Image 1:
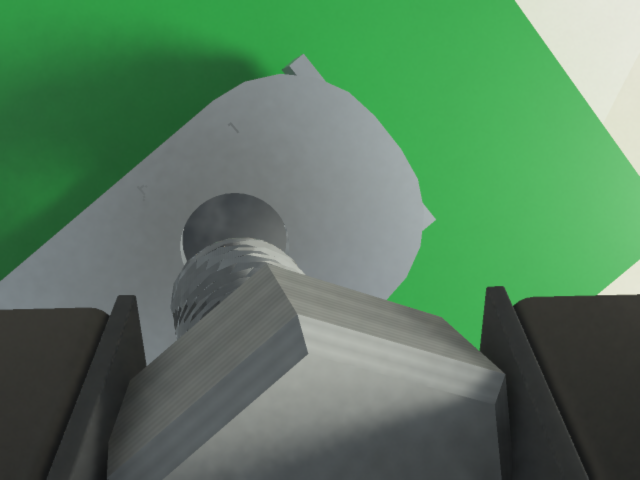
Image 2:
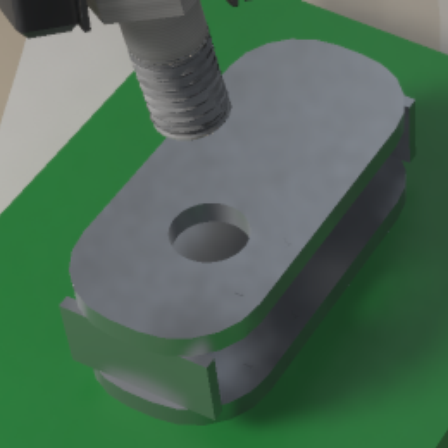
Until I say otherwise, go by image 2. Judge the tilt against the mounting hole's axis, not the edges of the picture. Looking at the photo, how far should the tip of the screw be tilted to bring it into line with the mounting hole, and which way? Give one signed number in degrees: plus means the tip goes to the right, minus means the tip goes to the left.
-7.4°
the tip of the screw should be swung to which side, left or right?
left
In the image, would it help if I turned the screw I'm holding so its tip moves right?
No
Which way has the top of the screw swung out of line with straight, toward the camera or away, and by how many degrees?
Away from the camera, 2.8°
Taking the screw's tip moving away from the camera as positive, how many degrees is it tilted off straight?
-2.8°
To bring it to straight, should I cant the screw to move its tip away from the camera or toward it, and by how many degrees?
Tip away from the camera, 2.8°
